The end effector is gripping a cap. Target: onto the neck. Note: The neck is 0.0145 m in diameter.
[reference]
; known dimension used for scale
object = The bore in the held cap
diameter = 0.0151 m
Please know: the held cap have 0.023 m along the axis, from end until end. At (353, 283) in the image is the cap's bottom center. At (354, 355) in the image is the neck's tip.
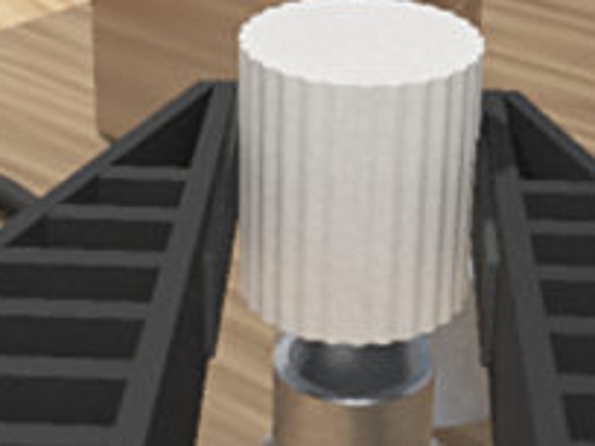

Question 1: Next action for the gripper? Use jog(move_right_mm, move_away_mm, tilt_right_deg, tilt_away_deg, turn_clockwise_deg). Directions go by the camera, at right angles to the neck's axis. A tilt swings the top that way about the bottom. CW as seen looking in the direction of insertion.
jog(0.3, 0.0, 0, 0, 0)
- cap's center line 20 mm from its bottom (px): (361, 70)
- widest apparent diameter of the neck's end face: 163 px
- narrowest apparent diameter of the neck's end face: 89 px
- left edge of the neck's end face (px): (272, 352)
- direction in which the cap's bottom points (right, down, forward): [-0.04, 0.92, 0.38]
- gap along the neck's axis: 7.3 mm
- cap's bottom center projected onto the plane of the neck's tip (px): (351, 354)
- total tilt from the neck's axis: 0 degrees
